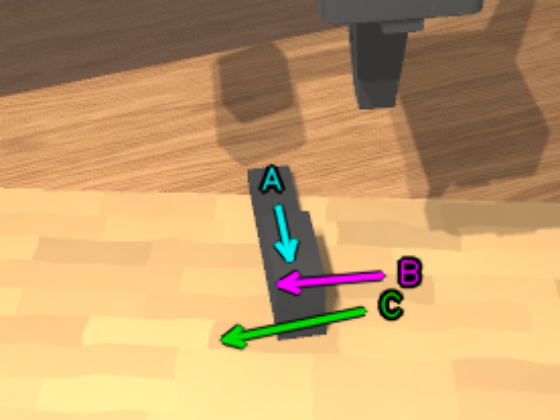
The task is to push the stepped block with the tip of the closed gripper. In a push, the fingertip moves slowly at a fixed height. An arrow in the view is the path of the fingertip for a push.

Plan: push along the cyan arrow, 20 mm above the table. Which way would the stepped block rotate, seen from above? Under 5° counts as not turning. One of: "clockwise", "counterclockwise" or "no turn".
no turn
